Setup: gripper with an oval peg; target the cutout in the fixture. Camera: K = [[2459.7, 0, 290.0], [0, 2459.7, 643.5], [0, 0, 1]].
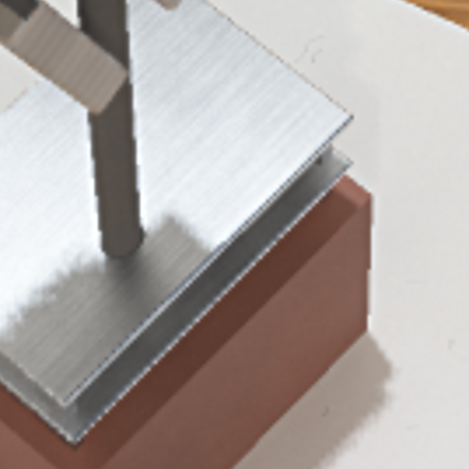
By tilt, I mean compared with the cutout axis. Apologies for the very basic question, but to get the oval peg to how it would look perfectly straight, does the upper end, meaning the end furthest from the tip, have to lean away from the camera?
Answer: No
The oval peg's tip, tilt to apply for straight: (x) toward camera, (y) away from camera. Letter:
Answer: y
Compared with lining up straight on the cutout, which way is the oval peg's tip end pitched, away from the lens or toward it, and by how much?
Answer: Toward the lens, 2°
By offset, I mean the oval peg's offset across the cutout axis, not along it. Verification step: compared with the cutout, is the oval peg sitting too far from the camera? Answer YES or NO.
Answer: NO
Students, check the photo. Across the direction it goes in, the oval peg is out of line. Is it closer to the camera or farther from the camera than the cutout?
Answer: Closer
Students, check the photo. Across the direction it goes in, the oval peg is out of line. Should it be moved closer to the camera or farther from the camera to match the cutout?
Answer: Farther
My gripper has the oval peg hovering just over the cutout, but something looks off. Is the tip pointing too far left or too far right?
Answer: Too far left.
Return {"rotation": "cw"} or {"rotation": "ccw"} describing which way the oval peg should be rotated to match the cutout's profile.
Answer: {"rotation": "ccw"}
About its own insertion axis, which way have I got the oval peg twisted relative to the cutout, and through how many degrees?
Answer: Clockwise, through 10 degrees.
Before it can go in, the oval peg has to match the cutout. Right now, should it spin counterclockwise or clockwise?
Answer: counterclockwise
